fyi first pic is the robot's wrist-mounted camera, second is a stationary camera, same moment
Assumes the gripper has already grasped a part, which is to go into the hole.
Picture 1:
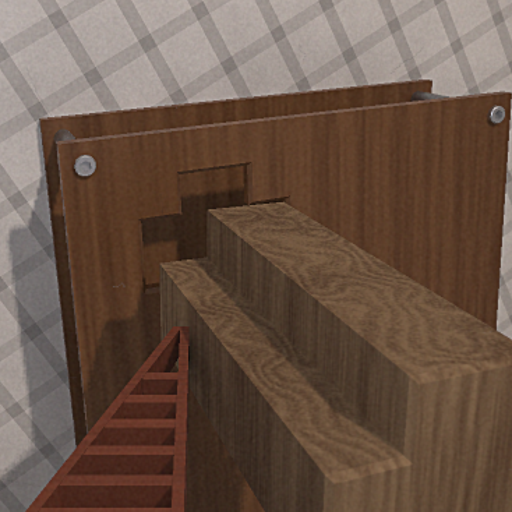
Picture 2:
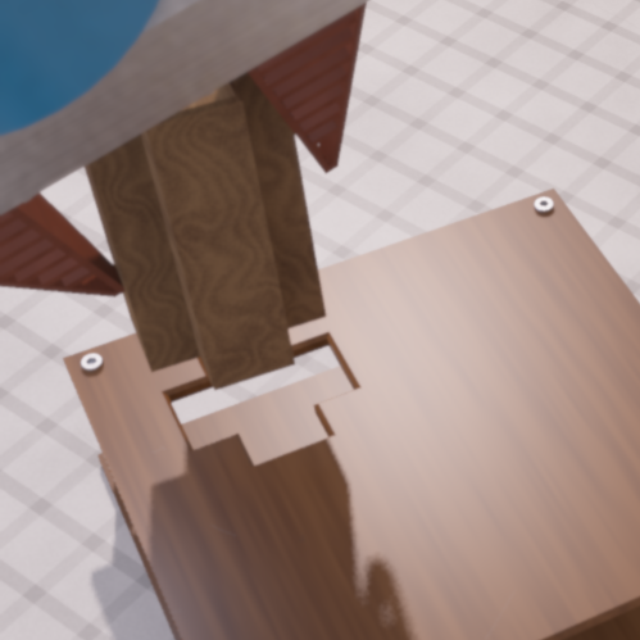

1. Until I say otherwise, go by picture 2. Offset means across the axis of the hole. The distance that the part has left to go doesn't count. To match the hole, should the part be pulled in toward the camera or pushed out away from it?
Pushed out

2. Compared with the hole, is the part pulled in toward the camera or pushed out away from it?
Pulled in

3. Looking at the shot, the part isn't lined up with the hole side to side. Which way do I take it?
Right

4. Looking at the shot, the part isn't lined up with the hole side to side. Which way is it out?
Left

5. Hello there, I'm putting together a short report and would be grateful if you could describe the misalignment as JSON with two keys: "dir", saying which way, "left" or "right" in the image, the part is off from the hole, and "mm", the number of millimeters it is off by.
{"dir": "left", "mm": 3.4}

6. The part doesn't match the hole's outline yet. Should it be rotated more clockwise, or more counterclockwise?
It should be rotated more counterclockwise.

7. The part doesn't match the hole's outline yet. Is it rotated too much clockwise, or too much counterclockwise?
It's rotated too much clockwise.
